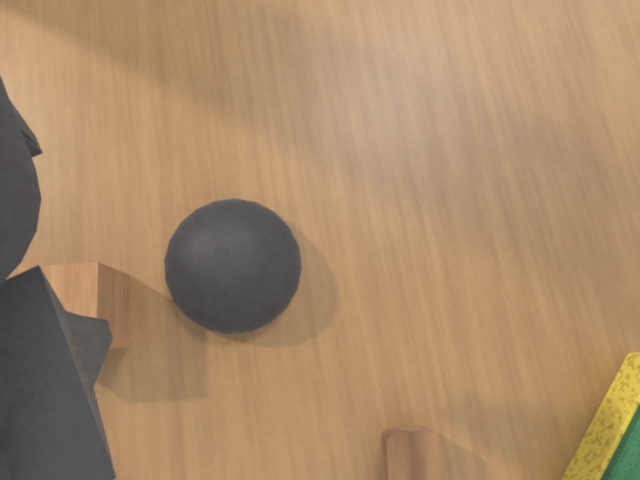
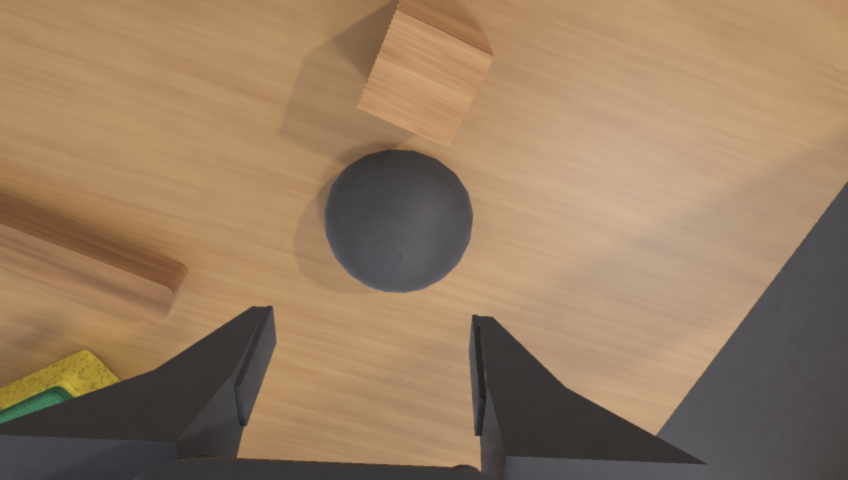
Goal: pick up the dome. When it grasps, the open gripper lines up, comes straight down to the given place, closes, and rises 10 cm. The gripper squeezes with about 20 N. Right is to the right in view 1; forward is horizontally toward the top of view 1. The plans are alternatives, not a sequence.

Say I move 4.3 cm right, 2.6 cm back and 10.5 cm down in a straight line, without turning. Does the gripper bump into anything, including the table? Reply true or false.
true

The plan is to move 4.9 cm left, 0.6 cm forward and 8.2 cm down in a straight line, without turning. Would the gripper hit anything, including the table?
Yes.

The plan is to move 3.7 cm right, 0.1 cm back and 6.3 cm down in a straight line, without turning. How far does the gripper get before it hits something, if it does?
All the way

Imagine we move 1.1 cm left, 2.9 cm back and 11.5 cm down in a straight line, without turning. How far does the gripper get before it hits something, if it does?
About 7.6 cm
